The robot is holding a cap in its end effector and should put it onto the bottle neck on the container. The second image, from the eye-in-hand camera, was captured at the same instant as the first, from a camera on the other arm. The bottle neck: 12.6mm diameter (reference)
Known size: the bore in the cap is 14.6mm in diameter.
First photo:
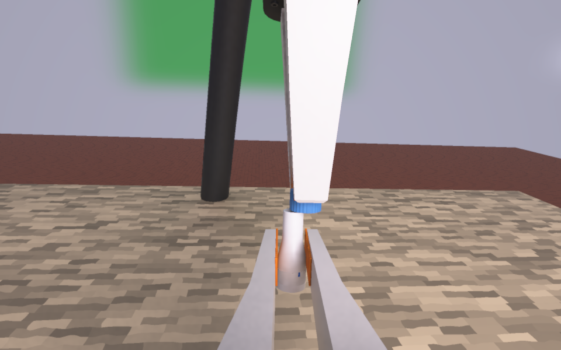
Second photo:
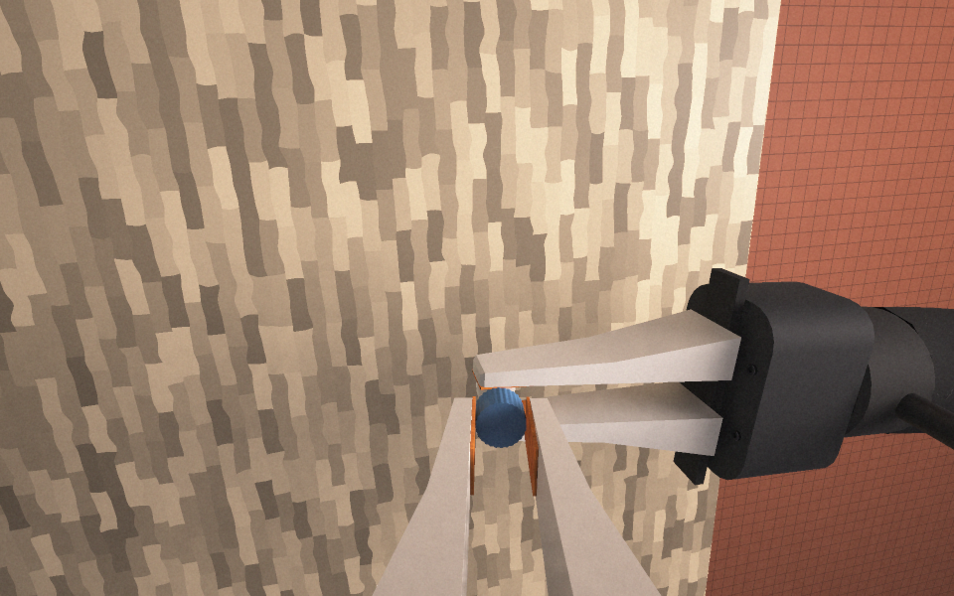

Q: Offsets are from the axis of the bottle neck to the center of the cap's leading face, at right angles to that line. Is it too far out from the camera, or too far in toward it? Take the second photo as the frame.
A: Too far in toward the camera, 7.2 mm.

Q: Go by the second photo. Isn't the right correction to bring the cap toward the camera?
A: No

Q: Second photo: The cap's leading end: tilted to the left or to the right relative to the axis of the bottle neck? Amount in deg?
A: left, 2°

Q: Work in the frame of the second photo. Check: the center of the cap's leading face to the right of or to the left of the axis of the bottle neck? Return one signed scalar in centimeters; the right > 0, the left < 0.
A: 0.06
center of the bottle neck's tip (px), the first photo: (293, 210)
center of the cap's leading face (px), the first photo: (305, 209)
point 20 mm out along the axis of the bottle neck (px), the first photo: (294, 178)
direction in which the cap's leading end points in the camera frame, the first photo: [-0.03, 0.99, 0.13]
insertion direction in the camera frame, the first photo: [-0.03, 0.99, 0.10]
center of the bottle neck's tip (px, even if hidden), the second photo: (498, 424)
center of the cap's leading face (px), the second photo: (498, 409)
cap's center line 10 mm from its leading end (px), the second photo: (500, 422)
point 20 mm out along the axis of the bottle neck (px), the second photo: (501, 453)
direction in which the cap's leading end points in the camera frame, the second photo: [-0.03, -0.29, 0.96]
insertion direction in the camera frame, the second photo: [0.00, -0.29, 0.96]
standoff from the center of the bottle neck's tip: 0.09 cm
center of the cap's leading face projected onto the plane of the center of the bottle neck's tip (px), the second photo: (498, 408)
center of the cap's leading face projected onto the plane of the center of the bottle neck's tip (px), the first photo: (305, 210)

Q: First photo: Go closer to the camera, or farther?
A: Closer.

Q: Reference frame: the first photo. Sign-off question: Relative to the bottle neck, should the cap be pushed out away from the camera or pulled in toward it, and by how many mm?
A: In toward the camera, 0.8 mm
